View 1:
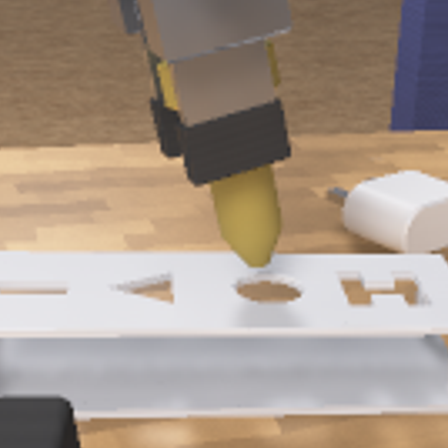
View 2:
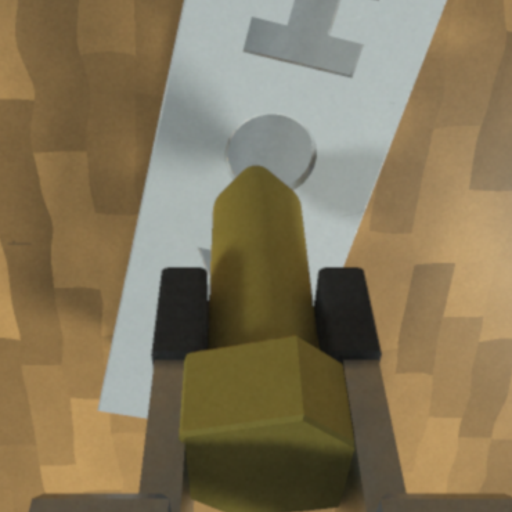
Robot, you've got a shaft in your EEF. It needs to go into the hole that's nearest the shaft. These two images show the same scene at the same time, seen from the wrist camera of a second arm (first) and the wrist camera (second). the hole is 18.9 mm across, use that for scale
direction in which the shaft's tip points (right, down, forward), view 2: [0.00, -0.63, 0.77]
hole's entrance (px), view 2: x=270, y=155
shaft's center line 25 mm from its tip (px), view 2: x=259, y=267
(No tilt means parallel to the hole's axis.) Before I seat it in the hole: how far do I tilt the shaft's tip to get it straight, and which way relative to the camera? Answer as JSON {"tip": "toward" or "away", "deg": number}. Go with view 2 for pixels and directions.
{"tip": "away", "deg": 13.6}
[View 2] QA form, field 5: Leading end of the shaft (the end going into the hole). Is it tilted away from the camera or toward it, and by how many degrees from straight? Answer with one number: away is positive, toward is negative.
-13.6°
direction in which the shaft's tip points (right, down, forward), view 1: [0.17, 0.90, 0.41]
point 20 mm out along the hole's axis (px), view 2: x=279, y=199
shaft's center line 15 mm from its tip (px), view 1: x=248, y=214
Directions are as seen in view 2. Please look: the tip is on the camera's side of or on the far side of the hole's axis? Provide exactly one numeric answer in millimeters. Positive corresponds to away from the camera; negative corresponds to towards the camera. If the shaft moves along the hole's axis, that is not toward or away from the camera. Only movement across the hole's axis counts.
+1.4
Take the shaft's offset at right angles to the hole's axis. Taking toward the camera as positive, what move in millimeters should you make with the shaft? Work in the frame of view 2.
1.4 mm
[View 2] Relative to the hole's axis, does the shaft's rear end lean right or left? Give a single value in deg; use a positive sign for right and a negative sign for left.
-3.7
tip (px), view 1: x=259, y=262
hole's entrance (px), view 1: x=269, y=287
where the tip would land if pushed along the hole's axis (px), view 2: x=254, y=164
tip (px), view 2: x=255, y=177
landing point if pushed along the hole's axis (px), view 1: x=257, y=283
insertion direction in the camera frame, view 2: [-0.03, -0.43, 0.90]
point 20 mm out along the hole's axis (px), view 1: x=273, y=220
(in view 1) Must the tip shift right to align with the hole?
yes
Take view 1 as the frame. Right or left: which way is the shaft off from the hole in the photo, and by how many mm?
Left, 3.2 mm
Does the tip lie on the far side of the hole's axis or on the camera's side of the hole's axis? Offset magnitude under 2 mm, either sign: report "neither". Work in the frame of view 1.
far side
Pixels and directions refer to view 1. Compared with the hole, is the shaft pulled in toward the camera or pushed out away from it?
Pushed out
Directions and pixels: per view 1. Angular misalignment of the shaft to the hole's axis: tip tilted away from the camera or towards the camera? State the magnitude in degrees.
3.9° away
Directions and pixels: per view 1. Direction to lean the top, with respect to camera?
Away from the camera.
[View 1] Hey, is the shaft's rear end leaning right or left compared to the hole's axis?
left
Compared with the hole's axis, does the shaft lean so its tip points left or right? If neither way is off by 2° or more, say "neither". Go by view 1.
right
